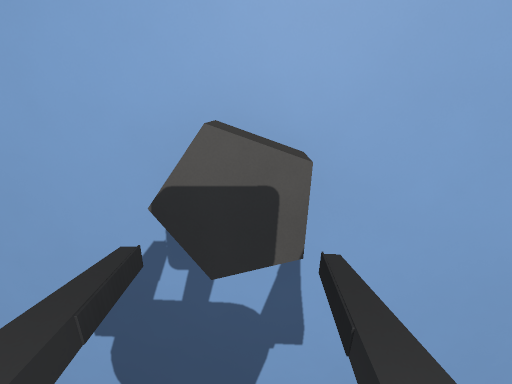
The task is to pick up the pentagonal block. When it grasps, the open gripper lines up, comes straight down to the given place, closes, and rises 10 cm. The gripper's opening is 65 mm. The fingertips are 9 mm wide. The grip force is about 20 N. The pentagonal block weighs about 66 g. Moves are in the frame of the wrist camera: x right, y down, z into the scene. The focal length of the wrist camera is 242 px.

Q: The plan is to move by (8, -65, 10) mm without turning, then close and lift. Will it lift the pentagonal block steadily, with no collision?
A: No.

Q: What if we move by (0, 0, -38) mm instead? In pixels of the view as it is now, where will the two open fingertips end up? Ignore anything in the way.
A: (57, 302) and (368, 315)
